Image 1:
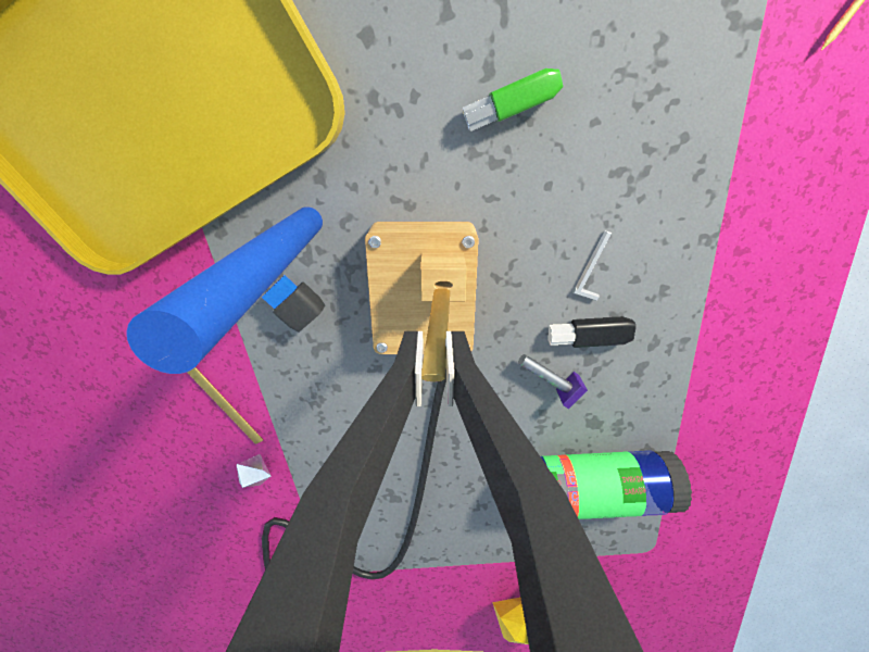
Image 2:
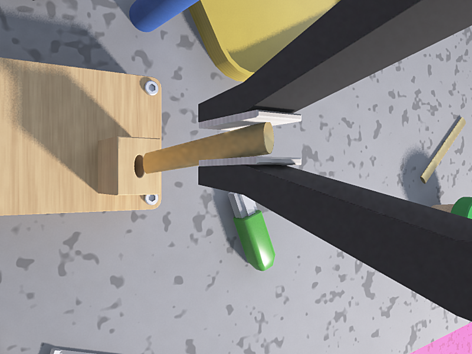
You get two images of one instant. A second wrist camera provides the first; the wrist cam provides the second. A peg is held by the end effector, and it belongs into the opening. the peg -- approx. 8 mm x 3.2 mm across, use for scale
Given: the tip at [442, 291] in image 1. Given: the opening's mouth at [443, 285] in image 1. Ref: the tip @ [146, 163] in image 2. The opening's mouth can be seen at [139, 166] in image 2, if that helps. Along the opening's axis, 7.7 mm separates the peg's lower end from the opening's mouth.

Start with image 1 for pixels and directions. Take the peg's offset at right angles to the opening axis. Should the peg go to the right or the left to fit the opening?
It should go to the right.

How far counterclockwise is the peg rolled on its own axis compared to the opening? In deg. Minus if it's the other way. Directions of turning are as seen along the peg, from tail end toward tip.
0

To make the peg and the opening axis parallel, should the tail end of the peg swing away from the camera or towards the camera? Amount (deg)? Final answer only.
Away, 1°

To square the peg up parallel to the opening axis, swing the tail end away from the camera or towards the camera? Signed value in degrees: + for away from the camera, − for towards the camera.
1

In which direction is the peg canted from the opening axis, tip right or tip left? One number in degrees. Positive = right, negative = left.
3
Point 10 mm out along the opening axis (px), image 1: [443, 293]
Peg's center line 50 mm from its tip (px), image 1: [436, 339]
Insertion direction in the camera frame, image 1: [0.00, -0.45, 0.89]
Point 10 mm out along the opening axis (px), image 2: [149, 165]
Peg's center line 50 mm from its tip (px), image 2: [213, 149]
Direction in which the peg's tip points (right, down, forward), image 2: [-0.55, 0.06, 0.83]
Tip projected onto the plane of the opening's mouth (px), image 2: [139, 163]
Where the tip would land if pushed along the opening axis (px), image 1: [441, 285]
